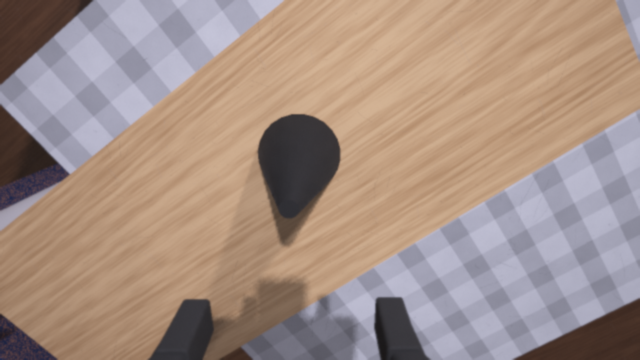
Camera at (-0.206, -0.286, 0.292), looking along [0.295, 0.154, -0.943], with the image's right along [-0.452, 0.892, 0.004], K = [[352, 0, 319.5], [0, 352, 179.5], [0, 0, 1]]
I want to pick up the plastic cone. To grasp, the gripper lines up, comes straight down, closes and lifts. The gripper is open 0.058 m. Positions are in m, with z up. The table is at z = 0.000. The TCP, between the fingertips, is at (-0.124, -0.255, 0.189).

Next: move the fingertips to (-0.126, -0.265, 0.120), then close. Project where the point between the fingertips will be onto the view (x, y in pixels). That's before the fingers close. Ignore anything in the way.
(286, 215)

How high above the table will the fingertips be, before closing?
0.120 m

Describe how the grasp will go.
The fingers miss it, and close on air.
